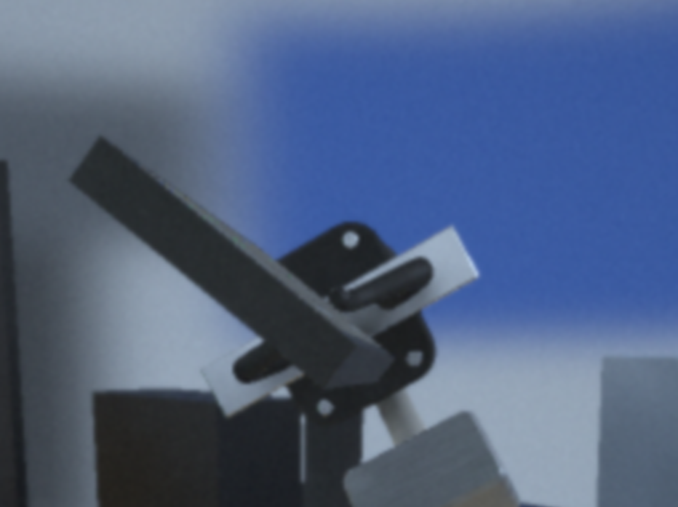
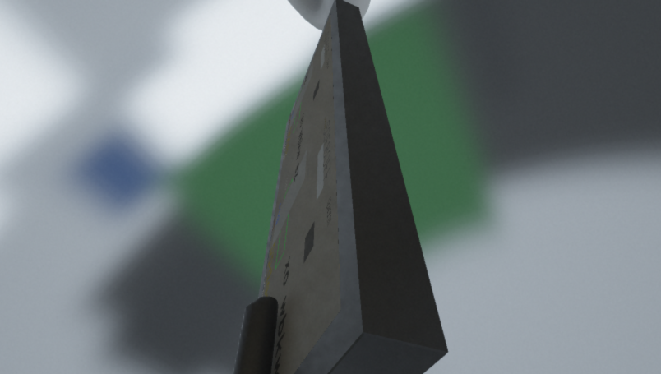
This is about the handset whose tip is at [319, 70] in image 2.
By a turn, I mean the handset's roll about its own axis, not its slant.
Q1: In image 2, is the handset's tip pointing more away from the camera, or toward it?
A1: away

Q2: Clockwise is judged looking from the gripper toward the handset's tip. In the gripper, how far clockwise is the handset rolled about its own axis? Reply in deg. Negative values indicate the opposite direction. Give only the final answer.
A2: 22

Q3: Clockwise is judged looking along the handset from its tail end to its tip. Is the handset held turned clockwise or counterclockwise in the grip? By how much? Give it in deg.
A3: 22° clockwise

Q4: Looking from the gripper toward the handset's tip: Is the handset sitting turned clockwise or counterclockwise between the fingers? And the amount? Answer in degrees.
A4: 22° clockwise
